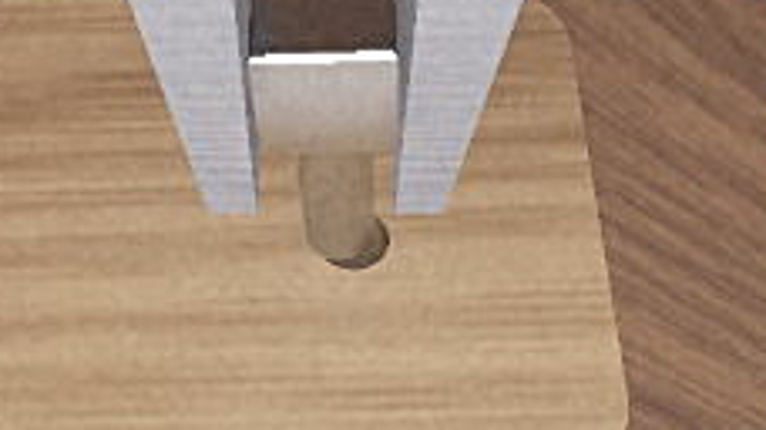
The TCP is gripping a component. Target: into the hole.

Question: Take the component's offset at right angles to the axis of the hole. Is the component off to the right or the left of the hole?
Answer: It's off to the left.
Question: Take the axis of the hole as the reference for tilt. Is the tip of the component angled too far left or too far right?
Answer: Too far right
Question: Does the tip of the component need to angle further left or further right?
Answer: Further left
